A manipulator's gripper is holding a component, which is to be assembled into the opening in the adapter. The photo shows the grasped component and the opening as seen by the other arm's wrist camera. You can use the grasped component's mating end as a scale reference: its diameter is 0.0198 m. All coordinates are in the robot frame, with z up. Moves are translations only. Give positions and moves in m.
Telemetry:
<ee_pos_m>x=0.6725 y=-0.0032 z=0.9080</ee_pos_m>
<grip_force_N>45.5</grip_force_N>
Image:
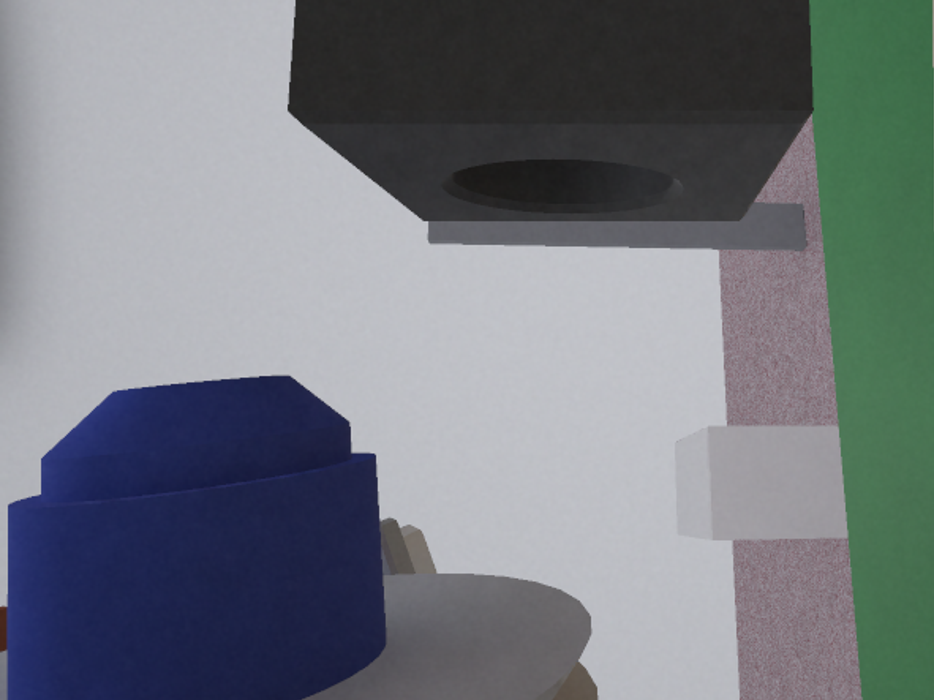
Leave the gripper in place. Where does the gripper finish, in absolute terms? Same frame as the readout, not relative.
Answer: x=0.6725 y=-0.0032 z=0.9080
